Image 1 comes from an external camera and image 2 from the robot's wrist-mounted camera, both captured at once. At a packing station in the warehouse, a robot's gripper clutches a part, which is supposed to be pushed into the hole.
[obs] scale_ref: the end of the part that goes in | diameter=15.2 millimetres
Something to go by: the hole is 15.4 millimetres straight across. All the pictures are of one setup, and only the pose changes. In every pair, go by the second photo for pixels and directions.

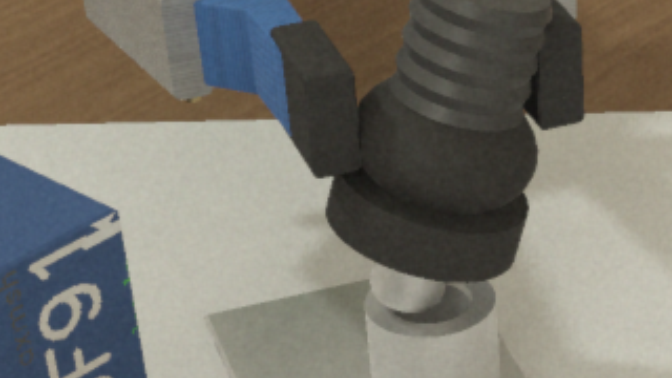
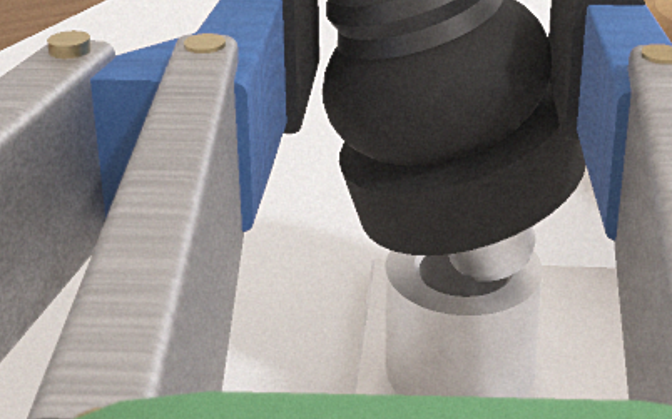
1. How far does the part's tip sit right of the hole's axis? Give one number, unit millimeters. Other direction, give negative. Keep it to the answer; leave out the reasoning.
5.4

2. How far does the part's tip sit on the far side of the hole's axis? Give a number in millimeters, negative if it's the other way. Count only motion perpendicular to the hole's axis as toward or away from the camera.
-0.1
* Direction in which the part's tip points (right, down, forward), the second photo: [0.29, 0.90, 0.33]

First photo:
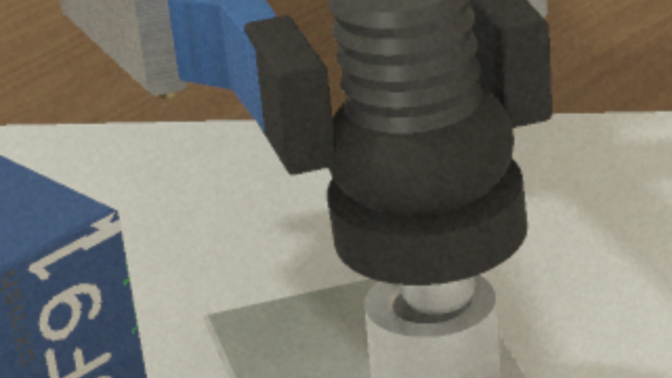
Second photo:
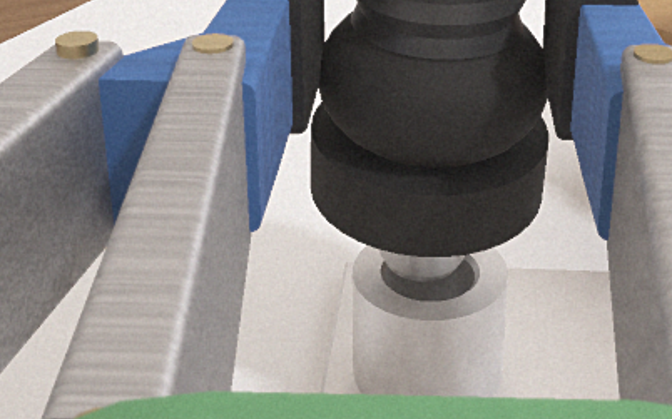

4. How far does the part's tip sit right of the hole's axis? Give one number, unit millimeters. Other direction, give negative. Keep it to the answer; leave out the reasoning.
-1.5

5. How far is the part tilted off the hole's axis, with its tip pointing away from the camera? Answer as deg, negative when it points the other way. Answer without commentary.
2

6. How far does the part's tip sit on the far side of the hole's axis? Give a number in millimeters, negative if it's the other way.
1.7
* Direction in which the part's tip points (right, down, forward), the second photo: [-0.06, 0.91, 0.40]
